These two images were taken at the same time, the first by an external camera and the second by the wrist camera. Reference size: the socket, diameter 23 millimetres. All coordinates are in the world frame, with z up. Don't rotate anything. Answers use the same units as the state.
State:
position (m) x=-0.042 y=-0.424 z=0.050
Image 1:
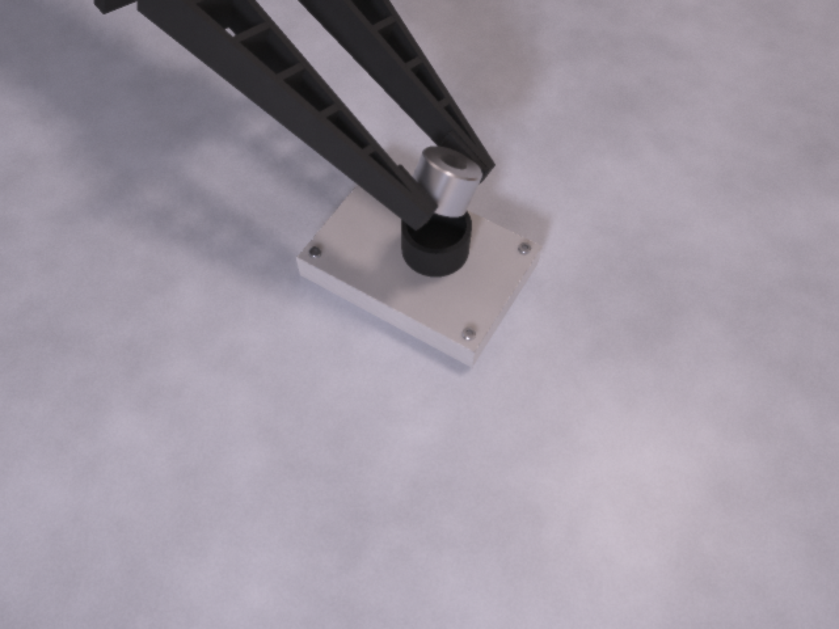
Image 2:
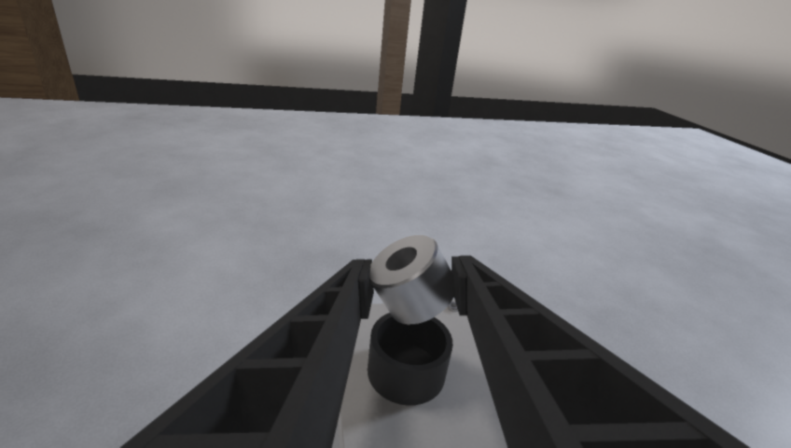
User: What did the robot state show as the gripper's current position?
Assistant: x=-0.042 y=-0.424 z=0.050

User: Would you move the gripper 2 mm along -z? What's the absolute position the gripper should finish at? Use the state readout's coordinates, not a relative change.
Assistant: x=-0.042 y=-0.424 z=0.048
